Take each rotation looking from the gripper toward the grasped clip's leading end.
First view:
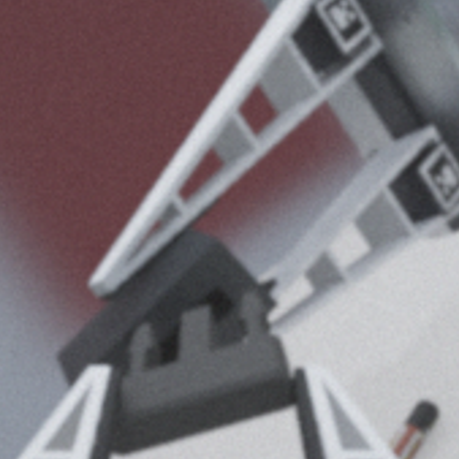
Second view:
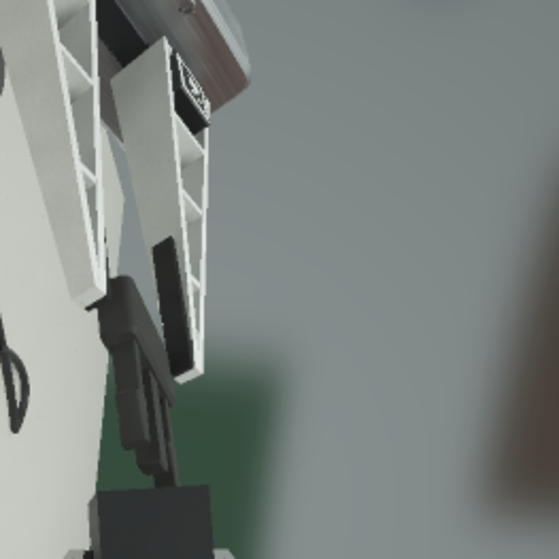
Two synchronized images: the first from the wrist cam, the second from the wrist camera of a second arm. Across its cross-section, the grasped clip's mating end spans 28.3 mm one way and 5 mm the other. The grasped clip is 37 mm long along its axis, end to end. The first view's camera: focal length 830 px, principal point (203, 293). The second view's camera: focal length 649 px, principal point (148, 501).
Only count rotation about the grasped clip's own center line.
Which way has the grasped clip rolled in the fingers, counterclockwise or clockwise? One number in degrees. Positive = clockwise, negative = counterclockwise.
-18.8
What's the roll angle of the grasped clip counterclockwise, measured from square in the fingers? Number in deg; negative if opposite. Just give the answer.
18.8
